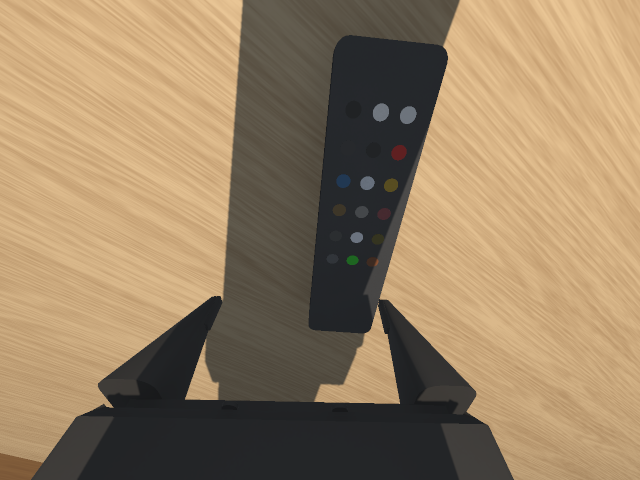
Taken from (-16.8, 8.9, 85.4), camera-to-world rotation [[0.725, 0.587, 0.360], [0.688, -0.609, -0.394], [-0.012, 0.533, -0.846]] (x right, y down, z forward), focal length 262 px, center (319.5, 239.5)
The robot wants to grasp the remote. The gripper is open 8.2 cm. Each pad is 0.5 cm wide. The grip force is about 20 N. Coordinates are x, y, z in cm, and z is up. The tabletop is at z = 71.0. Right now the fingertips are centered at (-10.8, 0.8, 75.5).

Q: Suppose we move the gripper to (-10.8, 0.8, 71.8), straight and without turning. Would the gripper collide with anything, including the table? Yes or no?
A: Yes

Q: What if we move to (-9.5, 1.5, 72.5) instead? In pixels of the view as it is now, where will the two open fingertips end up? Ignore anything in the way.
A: (260, 269) and (391, 272)

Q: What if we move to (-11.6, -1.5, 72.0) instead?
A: (210, 273) and (334, 275)

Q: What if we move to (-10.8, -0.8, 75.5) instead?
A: (206, 314) and (356, 317)

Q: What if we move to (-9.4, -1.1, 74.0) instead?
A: (232, 308) and (364, 311)
